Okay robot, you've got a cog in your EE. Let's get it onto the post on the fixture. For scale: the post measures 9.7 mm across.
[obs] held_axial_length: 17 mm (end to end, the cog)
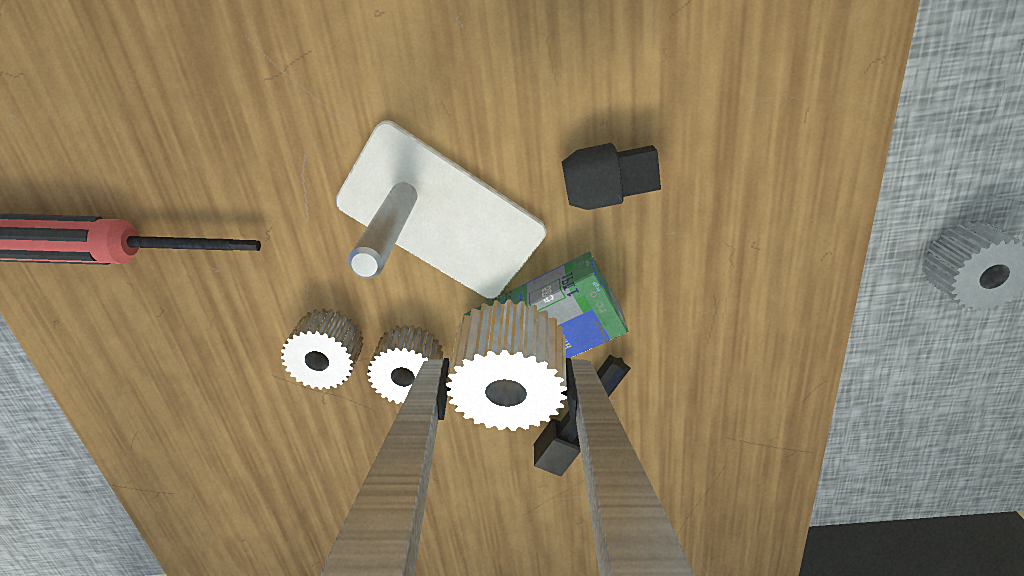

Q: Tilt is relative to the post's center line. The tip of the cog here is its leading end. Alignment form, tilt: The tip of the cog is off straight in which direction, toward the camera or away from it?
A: The tip is off straight by 11° toward the camera.
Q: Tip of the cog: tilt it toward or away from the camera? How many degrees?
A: Away, 11°
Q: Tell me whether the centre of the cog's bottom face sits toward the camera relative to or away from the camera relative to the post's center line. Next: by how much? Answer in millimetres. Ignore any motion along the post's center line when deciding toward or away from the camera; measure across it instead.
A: away, 1.7 mm
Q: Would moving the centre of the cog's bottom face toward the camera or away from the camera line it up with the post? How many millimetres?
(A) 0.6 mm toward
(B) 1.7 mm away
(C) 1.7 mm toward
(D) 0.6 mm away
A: C
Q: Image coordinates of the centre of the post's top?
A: (364, 265)
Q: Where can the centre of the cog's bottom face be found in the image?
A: (510, 341)
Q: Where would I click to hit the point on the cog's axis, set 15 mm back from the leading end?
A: (506, 386)
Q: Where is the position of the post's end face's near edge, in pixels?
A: (366, 253)
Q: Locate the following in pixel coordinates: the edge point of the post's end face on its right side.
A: (377, 268)
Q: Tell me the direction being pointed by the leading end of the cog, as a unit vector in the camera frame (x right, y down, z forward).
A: [0.05, -0.63, 0.77]
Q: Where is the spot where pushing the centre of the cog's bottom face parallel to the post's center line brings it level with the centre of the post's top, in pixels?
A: (511, 310)
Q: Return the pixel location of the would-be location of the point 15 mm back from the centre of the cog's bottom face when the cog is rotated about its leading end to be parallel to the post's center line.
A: (508, 377)
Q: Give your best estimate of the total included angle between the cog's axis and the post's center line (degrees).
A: 11°
